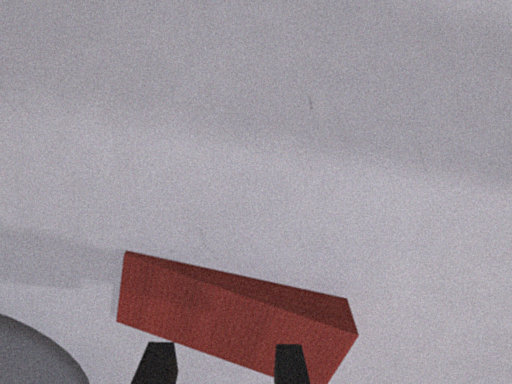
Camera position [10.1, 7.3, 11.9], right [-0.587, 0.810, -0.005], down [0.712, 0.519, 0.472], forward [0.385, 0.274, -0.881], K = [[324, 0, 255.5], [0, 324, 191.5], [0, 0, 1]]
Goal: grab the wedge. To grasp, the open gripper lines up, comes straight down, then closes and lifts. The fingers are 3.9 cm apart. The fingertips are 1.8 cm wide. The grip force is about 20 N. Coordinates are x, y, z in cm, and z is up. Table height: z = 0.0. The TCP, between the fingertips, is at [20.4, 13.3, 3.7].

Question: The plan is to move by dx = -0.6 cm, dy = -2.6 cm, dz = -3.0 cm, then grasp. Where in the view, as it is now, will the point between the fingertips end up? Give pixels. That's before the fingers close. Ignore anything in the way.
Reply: [190, 268]

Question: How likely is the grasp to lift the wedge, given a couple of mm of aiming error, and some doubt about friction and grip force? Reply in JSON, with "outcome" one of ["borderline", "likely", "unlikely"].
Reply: {"outcome": "unlikely"}
